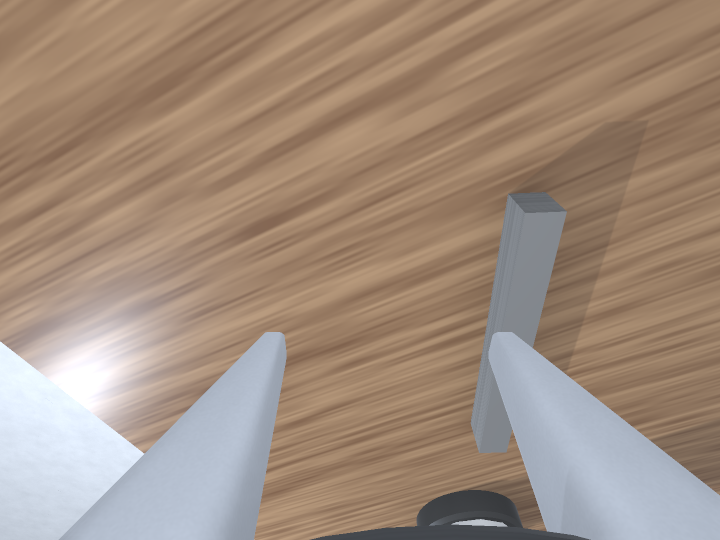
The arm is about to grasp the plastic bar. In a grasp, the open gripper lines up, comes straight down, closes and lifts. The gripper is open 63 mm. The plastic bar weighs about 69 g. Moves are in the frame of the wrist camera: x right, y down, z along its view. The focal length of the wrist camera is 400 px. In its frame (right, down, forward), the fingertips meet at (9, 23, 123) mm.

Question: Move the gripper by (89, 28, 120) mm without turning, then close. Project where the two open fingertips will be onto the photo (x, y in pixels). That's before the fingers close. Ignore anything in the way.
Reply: (470, 353) and (573, 353)

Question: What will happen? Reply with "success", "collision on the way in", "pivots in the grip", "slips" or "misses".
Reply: success
